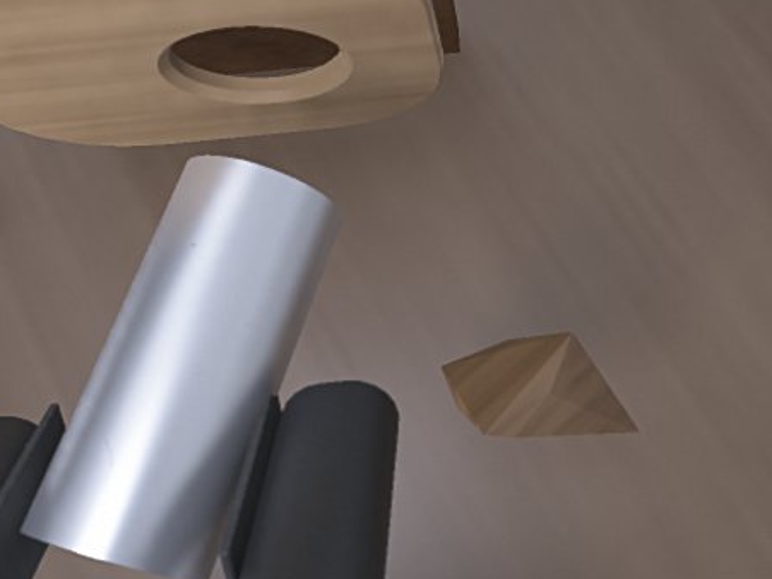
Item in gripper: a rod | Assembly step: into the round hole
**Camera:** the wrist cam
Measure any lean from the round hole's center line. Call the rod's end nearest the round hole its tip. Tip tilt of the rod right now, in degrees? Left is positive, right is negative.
-21.3°
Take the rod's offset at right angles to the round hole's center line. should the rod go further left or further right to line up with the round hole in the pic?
further left
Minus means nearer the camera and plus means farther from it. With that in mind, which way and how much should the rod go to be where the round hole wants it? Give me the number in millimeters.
-2.3 mm
